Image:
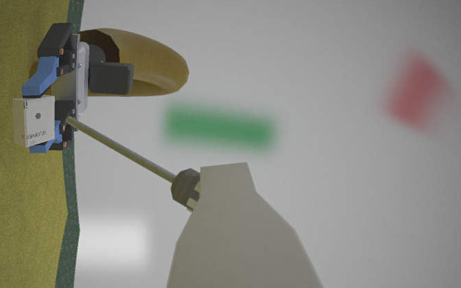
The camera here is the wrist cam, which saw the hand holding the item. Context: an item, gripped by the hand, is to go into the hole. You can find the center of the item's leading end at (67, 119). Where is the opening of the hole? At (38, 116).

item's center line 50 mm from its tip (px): (139, 160)
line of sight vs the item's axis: 49 deg
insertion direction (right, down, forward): [-0.91, -0.30, 0.28]
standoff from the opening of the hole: 29.4 mm
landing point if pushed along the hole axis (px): (39, 113)
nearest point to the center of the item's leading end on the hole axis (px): (67, 122)
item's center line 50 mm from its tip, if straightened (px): (141, 136)
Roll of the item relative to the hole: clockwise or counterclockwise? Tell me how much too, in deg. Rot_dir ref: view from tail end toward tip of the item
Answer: Can't tell exactly from this view: probably between 22 deg clockwise and 24 deg counterclockwise. A closer look or another angle would help.
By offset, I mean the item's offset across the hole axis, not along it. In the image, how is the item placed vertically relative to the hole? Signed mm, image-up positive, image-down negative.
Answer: +1.9 mm
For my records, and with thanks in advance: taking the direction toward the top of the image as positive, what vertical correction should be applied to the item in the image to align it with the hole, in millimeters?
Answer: -1.9 mm
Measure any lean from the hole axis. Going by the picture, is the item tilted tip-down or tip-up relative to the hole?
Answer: tip-up
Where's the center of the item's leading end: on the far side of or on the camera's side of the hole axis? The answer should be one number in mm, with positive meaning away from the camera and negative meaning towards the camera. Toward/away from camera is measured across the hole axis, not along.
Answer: 0.0
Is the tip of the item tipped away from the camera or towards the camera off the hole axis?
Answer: towards
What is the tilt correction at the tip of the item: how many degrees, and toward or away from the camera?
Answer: 7° away from the camera
